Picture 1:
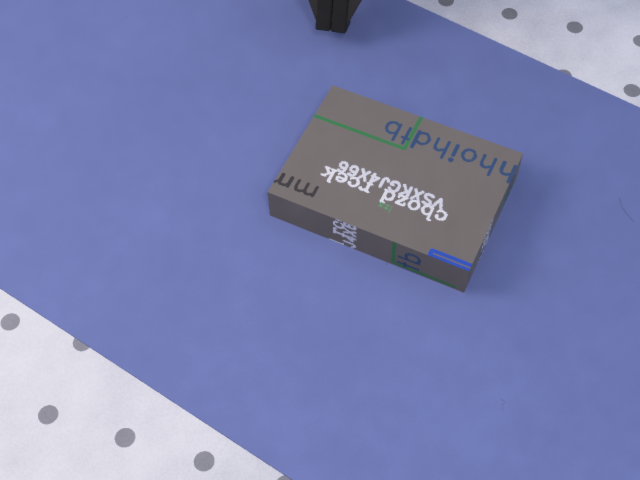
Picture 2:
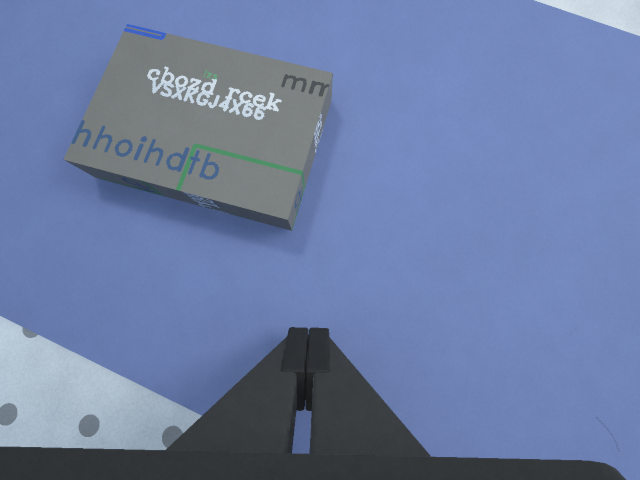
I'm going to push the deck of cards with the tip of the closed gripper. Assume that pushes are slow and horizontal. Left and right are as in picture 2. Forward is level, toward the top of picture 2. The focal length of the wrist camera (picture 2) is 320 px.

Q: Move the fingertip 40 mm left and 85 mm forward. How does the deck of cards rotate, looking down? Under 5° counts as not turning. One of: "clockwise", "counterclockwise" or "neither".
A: counterclockwise

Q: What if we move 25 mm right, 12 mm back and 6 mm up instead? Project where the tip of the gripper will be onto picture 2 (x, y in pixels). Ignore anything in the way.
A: [382, 382]

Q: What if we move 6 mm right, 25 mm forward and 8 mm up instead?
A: [326, 274]

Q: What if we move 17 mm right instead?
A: [354, 344]
